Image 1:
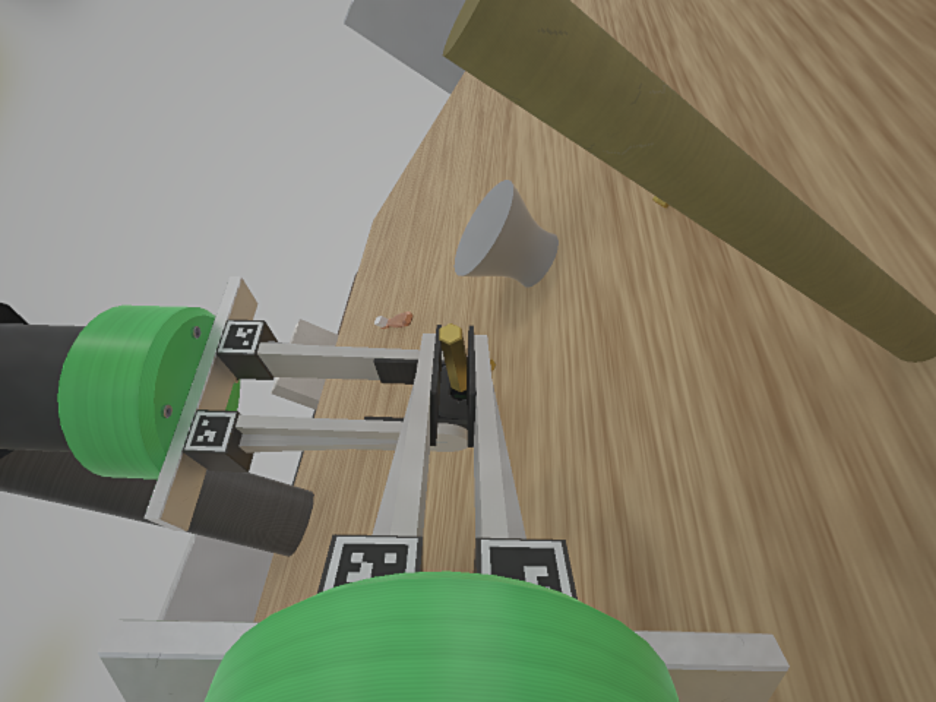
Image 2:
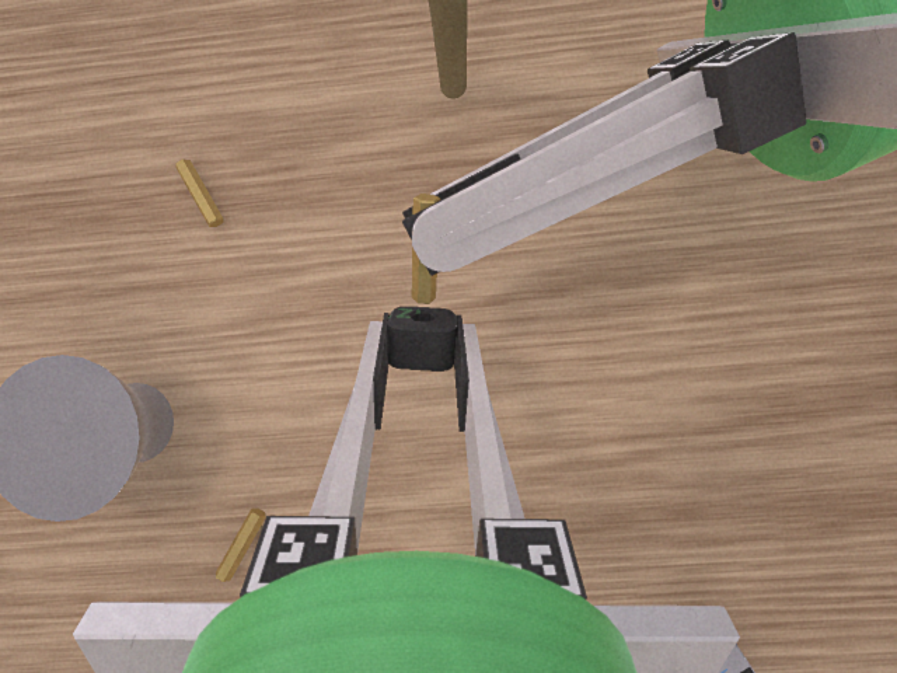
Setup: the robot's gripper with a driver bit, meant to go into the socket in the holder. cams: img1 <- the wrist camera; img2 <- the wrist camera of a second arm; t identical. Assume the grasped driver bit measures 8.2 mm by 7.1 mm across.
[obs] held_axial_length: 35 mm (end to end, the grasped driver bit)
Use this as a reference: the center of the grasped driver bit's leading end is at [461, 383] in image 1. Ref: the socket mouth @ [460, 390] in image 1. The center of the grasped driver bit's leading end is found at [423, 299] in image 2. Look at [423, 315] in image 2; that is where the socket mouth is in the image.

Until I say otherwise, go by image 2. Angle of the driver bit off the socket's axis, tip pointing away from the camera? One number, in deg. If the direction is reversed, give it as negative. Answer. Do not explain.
7
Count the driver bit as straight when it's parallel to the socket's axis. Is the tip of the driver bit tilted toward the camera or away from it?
away
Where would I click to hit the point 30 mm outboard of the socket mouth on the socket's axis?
[426, 229]
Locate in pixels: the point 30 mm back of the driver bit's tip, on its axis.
[426, 213]
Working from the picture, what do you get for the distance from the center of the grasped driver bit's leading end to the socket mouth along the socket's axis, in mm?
6.1 mm
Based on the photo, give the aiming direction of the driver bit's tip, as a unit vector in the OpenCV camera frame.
[-0.05, 0.82, 0.56]
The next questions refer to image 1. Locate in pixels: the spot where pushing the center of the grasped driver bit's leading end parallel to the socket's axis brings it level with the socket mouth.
[460, 390]
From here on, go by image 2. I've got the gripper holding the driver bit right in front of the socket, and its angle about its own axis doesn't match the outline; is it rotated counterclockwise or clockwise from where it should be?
It's rotated 6° counterclockwise from where it should be.
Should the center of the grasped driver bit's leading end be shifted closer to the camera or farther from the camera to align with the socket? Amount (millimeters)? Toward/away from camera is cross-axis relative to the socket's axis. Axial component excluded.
closer, 0.1 mm
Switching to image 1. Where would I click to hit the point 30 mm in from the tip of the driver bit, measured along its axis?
[452, 341]
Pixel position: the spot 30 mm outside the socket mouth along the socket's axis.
[462, 350]
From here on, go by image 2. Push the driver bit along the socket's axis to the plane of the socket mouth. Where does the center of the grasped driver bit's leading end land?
[423, 315]
